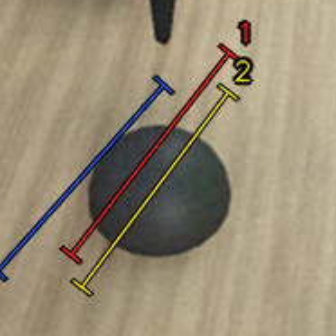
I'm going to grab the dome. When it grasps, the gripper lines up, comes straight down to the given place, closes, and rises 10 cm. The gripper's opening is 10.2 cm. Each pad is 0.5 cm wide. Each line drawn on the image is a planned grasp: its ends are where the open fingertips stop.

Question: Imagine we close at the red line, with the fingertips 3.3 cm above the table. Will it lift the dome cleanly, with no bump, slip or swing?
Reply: No
